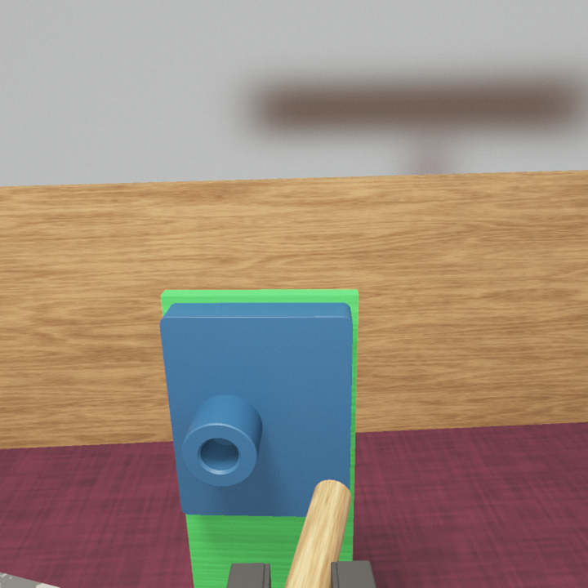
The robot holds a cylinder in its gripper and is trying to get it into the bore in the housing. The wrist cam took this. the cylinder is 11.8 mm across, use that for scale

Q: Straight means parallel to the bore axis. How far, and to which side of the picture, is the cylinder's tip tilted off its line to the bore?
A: 11.3° to the right
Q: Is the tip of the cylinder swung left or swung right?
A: It's swung right.
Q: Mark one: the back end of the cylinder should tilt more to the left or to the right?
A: right
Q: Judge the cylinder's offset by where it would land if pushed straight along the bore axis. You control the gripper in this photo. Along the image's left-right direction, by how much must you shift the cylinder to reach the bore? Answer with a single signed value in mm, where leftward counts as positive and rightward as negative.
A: +37.2 mm
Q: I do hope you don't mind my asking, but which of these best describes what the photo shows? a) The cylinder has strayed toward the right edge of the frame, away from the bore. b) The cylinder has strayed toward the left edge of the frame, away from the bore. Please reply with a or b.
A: a
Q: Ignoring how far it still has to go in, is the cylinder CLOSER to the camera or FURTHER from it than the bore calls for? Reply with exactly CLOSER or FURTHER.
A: FURTHER
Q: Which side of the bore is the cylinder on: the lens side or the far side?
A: the far side
